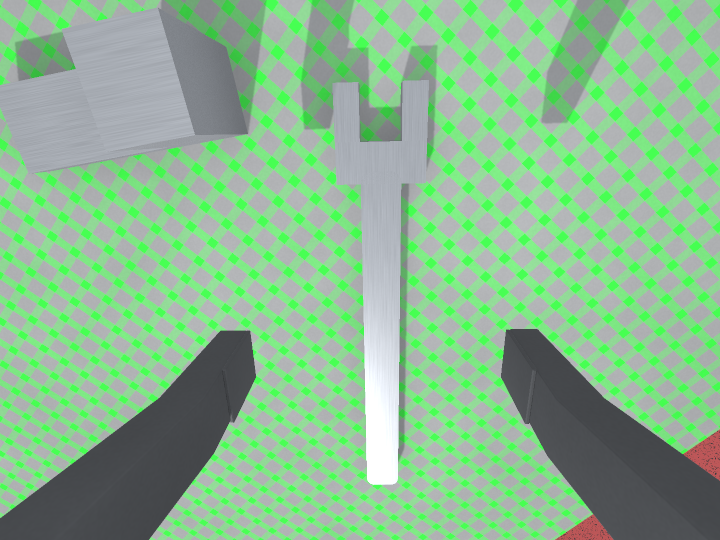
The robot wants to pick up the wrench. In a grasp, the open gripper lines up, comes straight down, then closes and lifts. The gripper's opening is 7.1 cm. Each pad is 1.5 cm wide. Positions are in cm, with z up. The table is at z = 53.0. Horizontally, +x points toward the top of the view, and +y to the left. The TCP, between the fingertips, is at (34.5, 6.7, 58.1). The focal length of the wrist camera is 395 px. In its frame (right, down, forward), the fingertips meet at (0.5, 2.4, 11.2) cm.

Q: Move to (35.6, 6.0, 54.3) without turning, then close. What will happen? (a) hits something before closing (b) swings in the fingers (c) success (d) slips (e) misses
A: e
